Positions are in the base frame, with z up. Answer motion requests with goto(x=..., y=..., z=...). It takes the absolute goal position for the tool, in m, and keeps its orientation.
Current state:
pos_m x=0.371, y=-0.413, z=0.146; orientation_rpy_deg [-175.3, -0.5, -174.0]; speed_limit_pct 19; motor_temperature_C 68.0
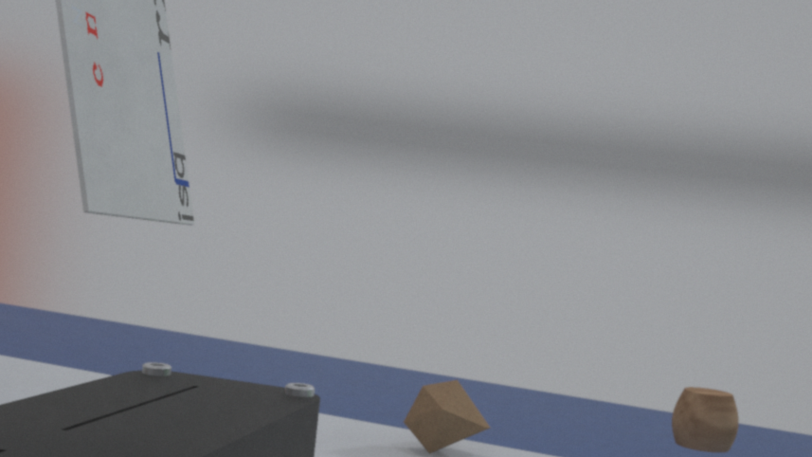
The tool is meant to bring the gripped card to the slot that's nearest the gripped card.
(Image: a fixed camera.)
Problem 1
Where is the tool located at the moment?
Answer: x=0.371, y=-0.413, z=0.146
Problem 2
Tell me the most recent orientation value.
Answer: [-175.3, -0.5, -174.0]
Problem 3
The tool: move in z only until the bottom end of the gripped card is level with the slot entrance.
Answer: goto(x=0.371, y=-0.413, z=0.110)
